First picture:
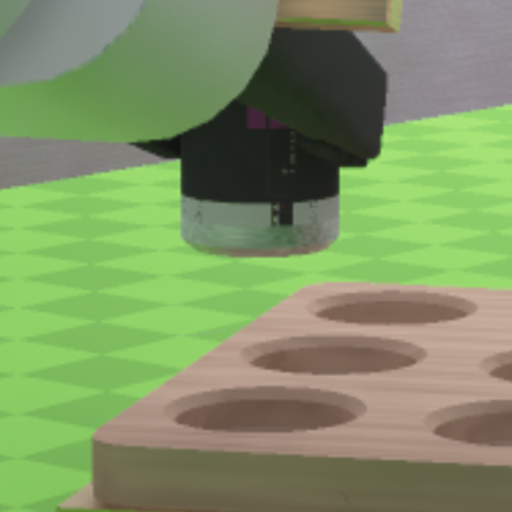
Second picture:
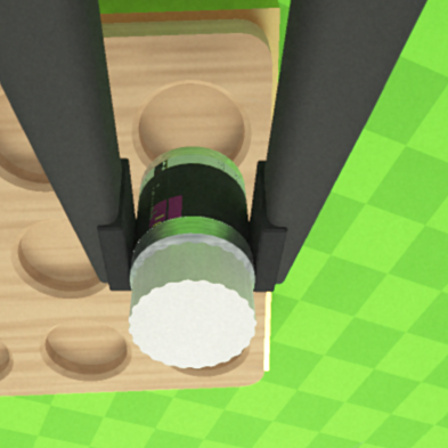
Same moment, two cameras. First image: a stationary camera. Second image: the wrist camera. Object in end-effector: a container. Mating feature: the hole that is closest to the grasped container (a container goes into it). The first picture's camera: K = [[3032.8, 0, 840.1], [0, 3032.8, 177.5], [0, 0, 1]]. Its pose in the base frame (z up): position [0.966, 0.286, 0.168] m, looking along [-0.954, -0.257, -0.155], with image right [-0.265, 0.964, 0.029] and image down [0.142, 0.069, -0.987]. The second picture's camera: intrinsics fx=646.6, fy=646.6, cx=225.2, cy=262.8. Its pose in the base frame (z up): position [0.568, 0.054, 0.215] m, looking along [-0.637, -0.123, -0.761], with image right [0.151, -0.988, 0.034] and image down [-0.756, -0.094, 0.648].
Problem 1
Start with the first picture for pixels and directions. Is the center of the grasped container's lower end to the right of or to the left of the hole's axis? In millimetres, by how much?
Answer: Left, 0.9 mm

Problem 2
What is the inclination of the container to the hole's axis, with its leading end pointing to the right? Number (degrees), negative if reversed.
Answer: 0

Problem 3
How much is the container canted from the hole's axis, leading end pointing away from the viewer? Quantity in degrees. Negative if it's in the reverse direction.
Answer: -1

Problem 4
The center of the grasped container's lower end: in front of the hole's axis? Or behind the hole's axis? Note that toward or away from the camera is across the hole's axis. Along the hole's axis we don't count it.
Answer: In front
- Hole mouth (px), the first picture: x=265, y=409
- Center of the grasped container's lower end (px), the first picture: x=260, y=246
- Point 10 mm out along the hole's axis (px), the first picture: x=265, y=355
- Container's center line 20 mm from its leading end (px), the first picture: x=260, y=137
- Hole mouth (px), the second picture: x=191, y=136
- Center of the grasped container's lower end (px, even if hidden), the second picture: x=192, y=188
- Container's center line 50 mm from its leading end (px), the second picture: x=192, y=320
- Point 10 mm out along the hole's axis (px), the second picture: x=191, y=153
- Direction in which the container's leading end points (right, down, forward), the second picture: [-0.04, -0.66, 0.75]
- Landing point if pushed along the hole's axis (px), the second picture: x=193, y=132
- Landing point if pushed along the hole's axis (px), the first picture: x=260, y=410
